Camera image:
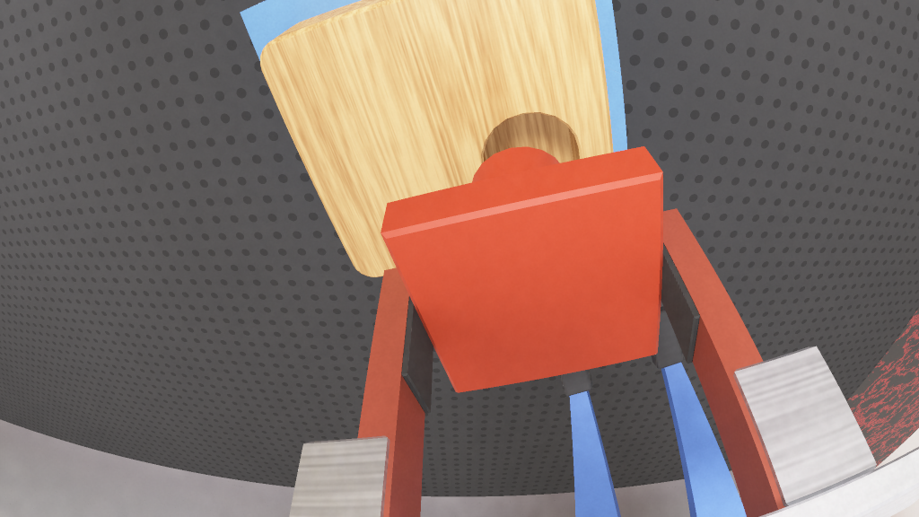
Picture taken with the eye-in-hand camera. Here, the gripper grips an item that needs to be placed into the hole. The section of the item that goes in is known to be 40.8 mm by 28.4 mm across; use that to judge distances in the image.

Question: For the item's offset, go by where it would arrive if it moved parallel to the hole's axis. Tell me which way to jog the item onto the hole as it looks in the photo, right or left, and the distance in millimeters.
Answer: Right, 5.4 millimeters
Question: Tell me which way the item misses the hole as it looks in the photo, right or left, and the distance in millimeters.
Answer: Left, 5.4 millimeters
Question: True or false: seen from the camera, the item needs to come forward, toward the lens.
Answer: True
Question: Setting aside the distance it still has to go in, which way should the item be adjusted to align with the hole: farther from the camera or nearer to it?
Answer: Nearer
